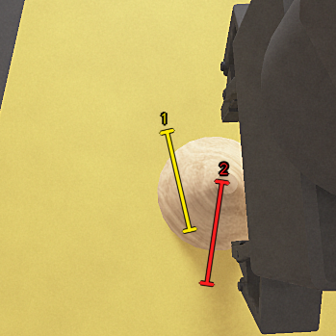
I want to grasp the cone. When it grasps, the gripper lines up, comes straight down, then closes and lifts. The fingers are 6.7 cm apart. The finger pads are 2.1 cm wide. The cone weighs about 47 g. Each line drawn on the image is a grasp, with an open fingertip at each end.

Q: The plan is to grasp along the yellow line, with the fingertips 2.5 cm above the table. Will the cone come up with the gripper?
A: No.
